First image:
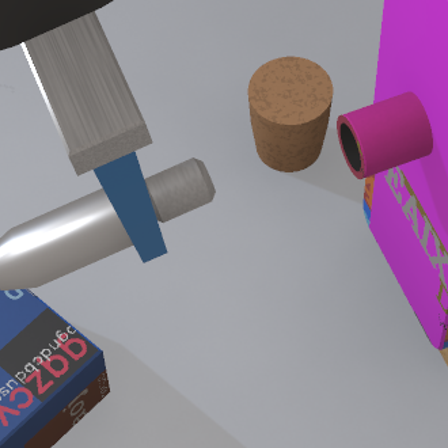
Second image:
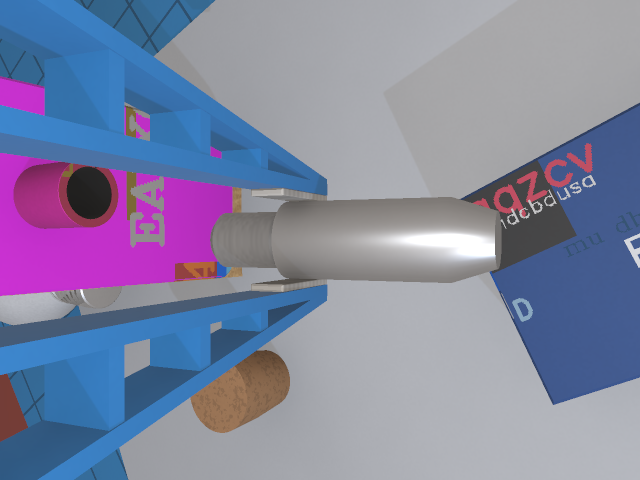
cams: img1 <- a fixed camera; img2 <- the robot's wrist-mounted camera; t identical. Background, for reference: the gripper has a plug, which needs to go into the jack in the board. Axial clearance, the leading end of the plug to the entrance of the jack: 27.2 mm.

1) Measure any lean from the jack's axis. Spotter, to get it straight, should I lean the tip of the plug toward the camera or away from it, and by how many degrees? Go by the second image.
Away from the camera, 9°

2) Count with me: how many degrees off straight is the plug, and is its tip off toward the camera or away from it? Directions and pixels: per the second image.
9 degrees, toward the camera.

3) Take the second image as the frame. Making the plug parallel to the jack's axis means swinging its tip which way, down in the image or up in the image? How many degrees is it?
Down, 1 deg

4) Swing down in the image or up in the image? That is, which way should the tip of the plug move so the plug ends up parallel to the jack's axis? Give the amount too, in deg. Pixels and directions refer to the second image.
Down, 1 deg

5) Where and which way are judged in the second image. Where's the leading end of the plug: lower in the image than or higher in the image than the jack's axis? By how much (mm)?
Lower, 10.1 mm

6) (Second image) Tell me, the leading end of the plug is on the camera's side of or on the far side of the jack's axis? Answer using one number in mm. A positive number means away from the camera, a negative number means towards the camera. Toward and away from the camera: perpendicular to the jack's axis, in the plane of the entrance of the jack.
6.8

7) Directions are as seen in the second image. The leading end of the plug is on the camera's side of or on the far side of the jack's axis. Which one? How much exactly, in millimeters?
Far side, 6.8 mm
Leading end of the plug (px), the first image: (209, 176)
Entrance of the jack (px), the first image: (350, 147)
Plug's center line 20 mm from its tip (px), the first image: (120, 215)
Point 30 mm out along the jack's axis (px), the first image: (212, 196)
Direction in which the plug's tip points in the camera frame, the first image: [0.92, -0.40, -0.03]
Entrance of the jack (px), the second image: (89, 192)
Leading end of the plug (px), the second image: (220, 239)
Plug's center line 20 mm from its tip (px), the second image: (321, 239)
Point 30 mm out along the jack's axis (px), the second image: (202, 183)
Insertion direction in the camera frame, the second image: [-0.85, 0.01, 0.53]
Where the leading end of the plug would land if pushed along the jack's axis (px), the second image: (121, 241)
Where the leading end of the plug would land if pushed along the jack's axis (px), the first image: (330, 134)
